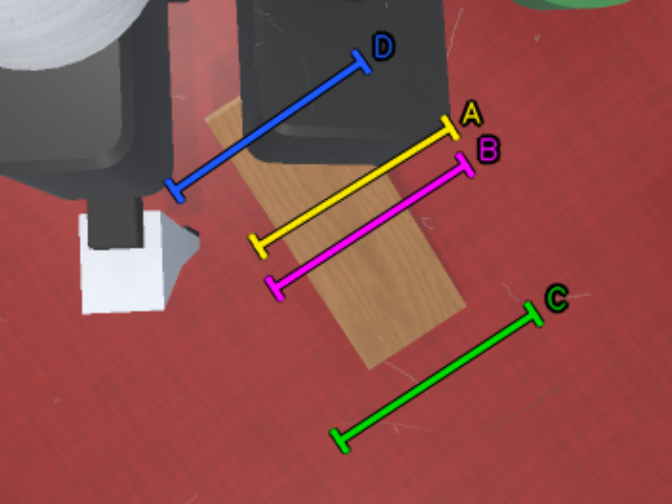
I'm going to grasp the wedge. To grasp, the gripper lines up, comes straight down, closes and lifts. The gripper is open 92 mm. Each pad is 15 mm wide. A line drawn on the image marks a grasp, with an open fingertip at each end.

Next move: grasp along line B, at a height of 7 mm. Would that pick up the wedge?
Yes
